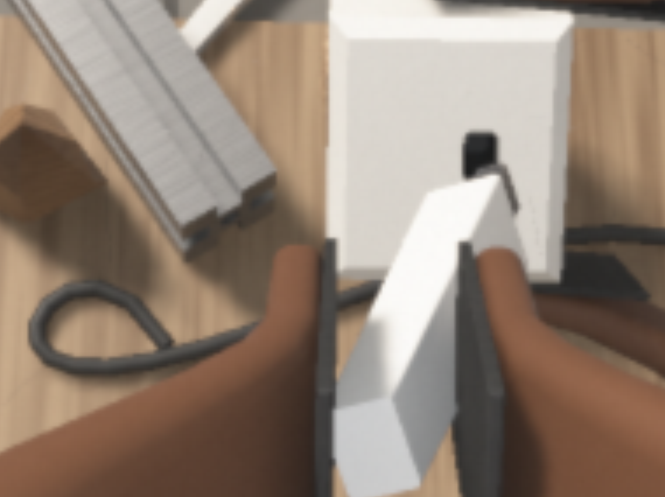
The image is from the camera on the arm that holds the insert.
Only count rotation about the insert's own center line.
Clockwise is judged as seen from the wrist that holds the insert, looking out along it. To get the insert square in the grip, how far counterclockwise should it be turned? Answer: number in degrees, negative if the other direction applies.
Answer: -20

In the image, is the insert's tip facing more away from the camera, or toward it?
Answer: away
